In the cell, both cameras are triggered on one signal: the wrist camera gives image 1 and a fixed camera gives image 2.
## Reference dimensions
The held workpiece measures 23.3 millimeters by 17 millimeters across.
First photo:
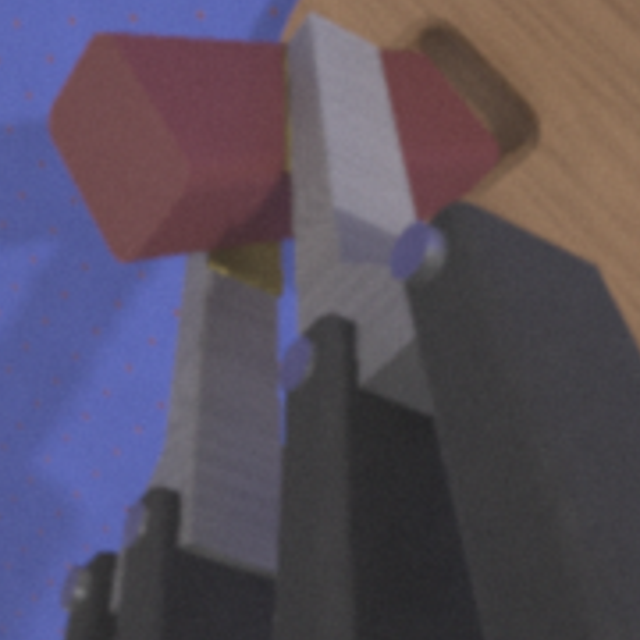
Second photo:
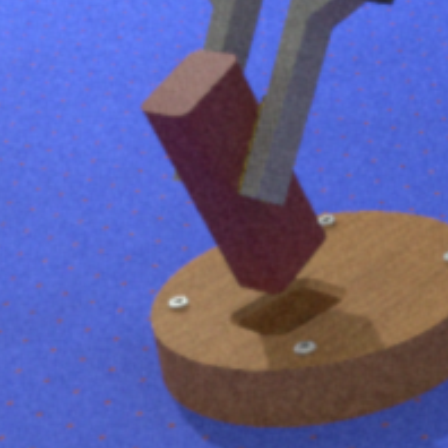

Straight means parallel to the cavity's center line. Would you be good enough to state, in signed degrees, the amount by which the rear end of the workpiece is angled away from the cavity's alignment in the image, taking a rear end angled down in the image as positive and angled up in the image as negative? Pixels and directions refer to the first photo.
-11.4°
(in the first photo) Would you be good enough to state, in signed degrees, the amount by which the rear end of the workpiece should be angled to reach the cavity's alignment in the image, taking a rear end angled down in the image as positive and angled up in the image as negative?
+11.4°
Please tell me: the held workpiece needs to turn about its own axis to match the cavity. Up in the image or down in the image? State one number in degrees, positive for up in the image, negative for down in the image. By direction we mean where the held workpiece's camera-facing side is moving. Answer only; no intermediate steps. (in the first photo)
-4.8
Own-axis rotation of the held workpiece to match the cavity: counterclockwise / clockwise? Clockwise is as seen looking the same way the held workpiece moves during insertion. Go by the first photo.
Clockwise
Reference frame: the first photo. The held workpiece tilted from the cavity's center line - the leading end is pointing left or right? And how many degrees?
15.7° right
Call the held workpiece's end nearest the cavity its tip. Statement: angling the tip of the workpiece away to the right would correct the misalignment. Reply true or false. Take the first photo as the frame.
false
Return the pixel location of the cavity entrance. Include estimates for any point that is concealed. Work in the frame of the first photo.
[444, 110]
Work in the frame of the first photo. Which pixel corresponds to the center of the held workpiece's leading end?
[425, 133]
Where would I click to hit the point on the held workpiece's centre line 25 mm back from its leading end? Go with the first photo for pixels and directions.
[319, 137]
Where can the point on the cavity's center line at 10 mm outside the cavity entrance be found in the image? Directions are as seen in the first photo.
[423, 126]
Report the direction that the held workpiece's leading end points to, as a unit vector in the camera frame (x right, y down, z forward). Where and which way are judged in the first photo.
[0.73, -0.03, 0.68]
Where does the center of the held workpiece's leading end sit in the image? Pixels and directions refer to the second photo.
[282, 259]
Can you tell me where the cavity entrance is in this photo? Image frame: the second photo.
[288, 305]
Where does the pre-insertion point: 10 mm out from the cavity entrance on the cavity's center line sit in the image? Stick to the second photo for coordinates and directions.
[282, 271]
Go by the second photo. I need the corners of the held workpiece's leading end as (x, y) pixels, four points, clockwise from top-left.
[284, 223], [331, 233], [280, 297], [232, 285]
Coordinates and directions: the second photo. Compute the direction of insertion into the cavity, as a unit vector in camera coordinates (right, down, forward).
[0.15, 0.96, 0.24]
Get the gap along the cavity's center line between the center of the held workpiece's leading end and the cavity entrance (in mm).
12.7
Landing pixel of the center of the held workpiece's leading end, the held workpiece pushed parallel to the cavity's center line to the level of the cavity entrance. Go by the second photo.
[290, 303]
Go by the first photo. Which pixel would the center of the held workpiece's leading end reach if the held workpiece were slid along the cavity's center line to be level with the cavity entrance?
[452, 112]
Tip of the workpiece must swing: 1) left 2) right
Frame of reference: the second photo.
1
